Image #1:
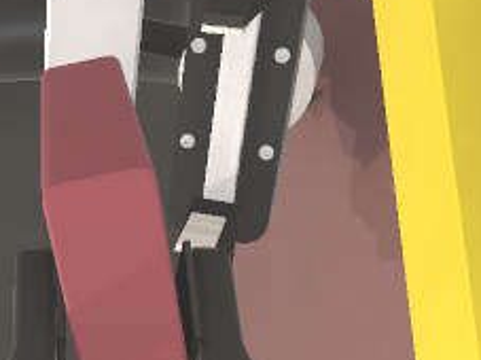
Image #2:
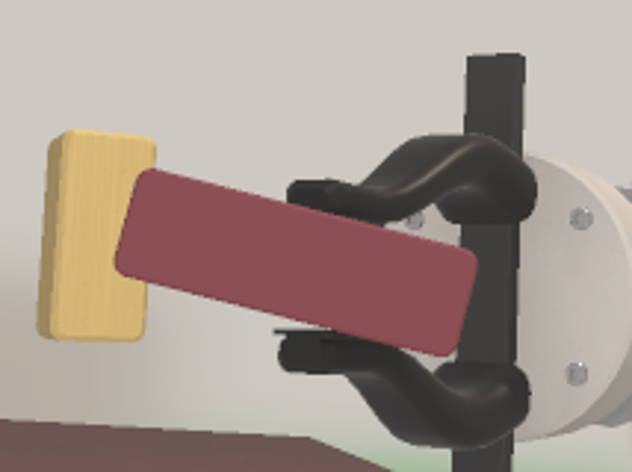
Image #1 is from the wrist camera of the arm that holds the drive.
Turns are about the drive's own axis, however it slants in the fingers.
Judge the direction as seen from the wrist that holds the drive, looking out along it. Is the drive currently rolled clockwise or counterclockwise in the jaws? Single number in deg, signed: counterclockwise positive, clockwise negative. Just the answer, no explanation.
12
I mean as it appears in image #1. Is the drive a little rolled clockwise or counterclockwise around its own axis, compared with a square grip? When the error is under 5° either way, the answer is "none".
counterclockwise
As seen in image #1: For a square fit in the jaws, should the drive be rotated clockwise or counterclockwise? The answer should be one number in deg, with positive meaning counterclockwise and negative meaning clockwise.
-12
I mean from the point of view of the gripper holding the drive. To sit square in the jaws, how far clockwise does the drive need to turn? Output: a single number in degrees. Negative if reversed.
12
